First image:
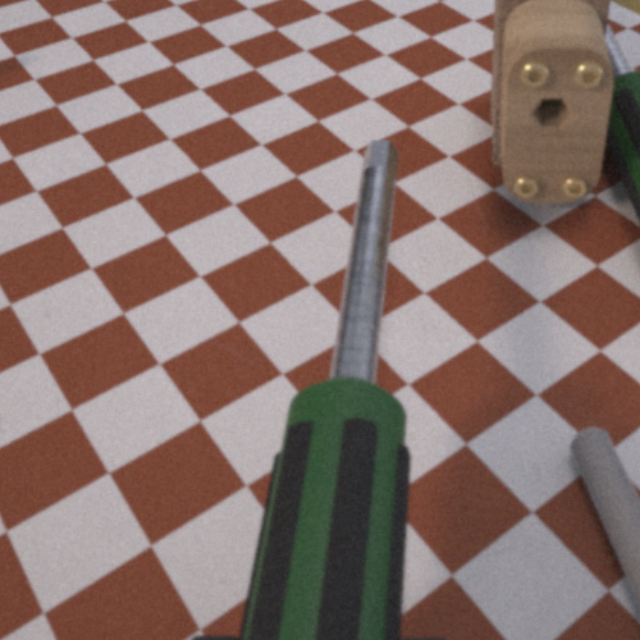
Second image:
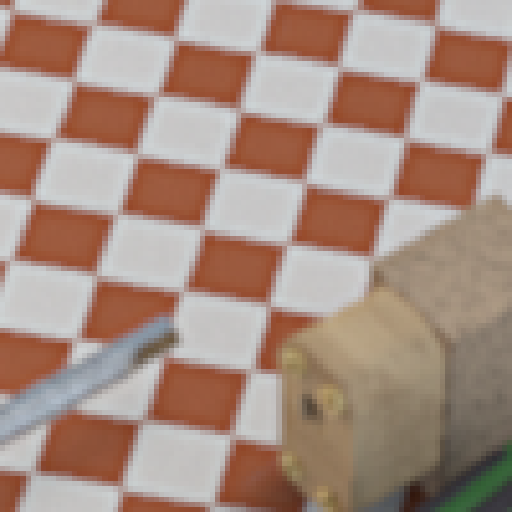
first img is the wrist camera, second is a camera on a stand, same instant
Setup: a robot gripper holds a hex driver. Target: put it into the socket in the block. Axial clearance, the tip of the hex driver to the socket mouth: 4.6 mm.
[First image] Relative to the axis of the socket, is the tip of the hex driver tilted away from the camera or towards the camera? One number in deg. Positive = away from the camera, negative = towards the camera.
0

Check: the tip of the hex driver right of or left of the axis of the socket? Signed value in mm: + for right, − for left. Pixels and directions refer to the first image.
-36.0

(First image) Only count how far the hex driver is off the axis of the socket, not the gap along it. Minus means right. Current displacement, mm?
36.0 mm

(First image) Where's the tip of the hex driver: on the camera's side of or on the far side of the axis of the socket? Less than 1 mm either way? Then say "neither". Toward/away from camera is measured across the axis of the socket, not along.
Far side

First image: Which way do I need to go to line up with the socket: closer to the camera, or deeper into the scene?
Closer to the camera.
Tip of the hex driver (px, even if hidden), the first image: (381, 150)
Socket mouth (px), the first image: (552, 114)
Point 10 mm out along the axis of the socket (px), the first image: (555, 142)
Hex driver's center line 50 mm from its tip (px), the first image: (359, 326)
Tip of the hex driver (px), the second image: (172, 331)
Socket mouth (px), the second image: (311, 413)
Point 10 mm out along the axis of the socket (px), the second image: (268, 438)
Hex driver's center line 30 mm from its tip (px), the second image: (41, 403)
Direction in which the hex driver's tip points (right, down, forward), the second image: [0.74, -0.49, 0.46]
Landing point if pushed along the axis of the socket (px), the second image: (191, 320)
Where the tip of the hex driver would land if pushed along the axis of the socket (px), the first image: (383, 138)

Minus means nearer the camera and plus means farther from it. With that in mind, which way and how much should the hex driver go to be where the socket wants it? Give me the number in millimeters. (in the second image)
-25.9 mm
